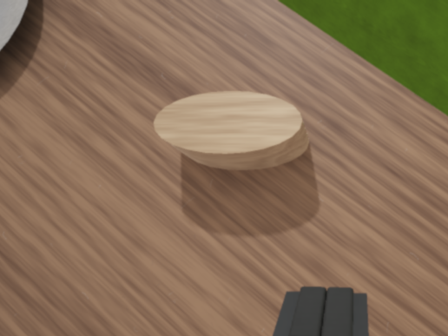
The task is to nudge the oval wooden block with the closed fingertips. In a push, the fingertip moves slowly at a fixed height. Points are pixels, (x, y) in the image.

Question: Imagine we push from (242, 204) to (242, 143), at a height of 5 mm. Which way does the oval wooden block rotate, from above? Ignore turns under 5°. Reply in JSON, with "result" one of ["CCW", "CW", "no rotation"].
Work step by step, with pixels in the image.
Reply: In the image, it goes mostly up.
The center of mass is at (236, 132). Projected to the push's height, it's at (243, 140).
The push's line passes through the center of mass.
Pushing up, through the center of mass, slides it with almost no turn.
Answer: {"result": "no rotation"}
